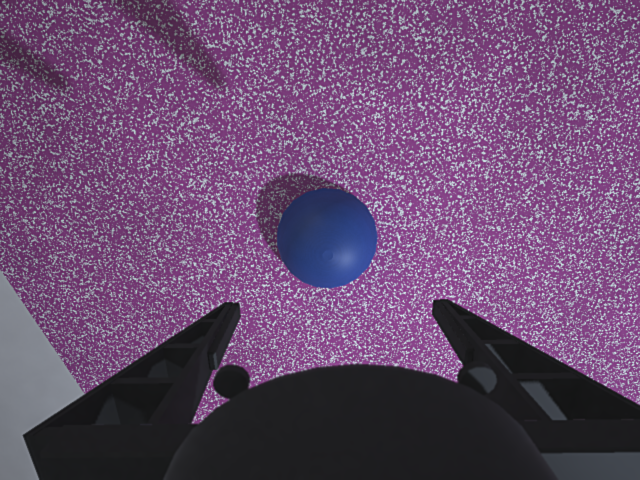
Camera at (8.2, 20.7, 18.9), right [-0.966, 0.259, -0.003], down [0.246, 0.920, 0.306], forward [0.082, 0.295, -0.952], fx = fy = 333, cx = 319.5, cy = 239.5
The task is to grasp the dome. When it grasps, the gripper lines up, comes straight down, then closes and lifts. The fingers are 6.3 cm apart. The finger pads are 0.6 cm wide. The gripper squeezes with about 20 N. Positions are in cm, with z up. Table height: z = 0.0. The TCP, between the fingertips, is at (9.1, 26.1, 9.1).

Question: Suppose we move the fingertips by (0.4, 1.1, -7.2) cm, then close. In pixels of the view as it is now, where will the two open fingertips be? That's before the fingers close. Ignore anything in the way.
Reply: (270, 261) and (385, 260)

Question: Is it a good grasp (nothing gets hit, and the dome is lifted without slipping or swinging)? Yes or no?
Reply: No

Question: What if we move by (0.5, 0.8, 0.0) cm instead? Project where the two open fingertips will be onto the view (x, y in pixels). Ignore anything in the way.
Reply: (234, 332) and (421, 329)

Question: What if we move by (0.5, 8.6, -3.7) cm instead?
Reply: (304, 419) and (427, 417)

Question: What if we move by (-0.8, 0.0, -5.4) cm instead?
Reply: (282, 248) and (413, 246)

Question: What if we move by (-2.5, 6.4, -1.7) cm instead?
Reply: (354, 405) and (502, 403)

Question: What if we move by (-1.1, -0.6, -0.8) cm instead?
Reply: (270, 276) and (453, 273)

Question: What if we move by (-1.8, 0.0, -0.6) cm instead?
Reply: (295, 287) and (479, 285)
